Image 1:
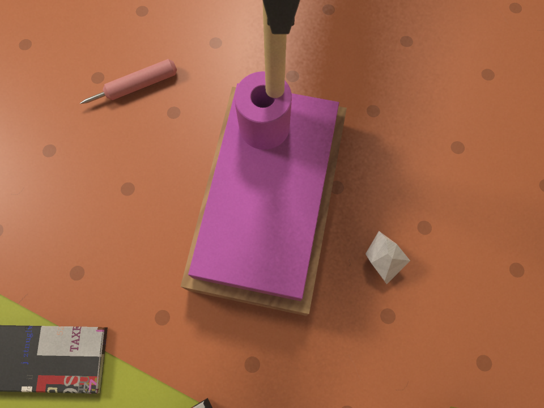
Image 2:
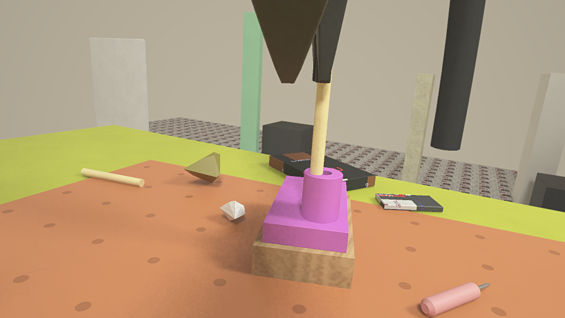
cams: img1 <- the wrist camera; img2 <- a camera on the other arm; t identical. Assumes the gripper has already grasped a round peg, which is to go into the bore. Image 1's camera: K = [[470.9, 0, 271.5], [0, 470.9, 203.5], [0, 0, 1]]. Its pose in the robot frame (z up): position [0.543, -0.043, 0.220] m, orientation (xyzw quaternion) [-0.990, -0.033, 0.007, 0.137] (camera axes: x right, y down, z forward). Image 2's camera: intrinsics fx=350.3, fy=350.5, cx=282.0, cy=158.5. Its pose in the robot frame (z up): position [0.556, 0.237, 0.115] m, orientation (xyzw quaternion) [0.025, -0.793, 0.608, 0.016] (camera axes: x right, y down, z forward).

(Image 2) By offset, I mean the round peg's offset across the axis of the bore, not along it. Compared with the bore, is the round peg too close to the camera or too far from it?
Too close

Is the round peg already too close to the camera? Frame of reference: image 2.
Yes

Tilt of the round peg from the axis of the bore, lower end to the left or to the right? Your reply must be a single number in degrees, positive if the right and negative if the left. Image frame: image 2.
0.0

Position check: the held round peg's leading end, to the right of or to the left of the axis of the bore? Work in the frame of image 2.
left

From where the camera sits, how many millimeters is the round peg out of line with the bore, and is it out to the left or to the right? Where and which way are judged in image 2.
4 mm, to the left
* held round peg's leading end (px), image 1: (275, 89)
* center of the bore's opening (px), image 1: (263, 96)
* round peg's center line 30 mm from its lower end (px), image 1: (275, 42)
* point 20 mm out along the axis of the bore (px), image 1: (261, 67)
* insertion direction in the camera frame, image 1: [0.00, 0.27, 0.96]
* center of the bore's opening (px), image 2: (323, 172)
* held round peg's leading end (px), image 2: (316, 173)
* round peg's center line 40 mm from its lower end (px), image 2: (322, 101)
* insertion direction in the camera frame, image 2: [-0.06, 0.96, 0.26]
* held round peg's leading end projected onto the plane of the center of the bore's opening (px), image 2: (316, 173)
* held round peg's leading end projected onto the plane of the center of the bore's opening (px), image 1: (275, 89)
